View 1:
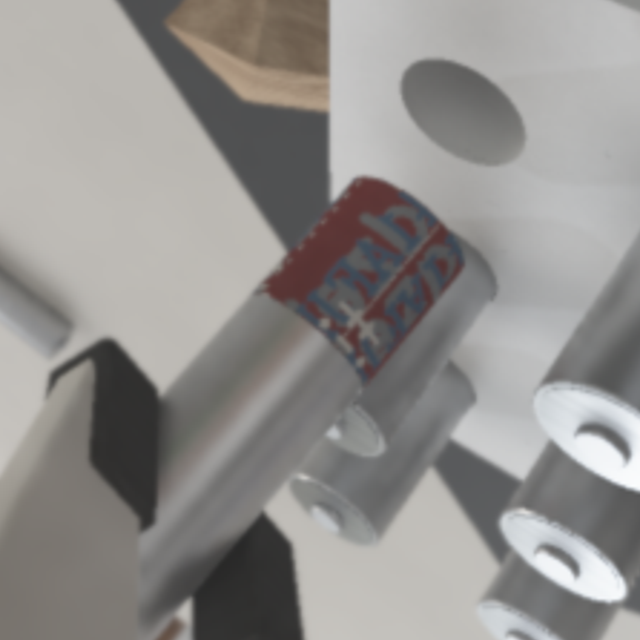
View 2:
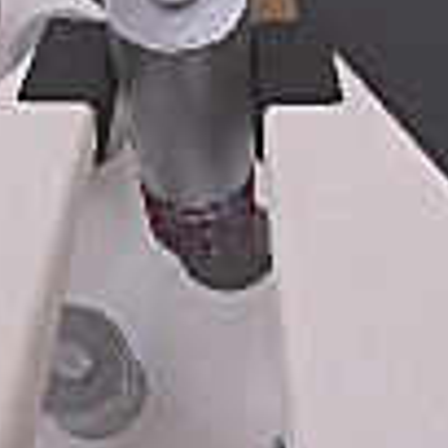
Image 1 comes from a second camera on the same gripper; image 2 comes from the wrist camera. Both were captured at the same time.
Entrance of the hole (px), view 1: (461, 113)
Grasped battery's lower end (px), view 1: (408, 223)
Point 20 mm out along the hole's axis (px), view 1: (356, 247)
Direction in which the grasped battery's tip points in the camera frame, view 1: [0.66, -0.70, 0.27]
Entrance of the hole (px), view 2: (228, 242)
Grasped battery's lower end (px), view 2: (201, 212)
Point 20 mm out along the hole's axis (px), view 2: (228, 203)
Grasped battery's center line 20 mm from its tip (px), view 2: (193, 140)
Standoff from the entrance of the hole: 12.9 mm
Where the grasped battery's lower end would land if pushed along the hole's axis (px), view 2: (203, 237)
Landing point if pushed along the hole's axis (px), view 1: (472, 139)
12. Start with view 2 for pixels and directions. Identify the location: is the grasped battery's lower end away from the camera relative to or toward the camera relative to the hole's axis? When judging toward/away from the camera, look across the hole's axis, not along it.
Away
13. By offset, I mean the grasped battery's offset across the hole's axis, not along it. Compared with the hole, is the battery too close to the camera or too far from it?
Too far
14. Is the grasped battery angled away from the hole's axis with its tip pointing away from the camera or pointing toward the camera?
Toward
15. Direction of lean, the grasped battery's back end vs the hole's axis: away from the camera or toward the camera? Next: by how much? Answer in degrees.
9 degrees away
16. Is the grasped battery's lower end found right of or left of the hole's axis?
Left
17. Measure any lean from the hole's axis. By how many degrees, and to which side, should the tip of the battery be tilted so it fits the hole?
2° to the left
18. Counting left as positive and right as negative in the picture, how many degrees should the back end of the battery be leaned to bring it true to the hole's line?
-2°
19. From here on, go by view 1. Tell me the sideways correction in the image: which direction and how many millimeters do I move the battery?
Left, 2.5 mm
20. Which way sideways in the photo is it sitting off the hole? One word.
right
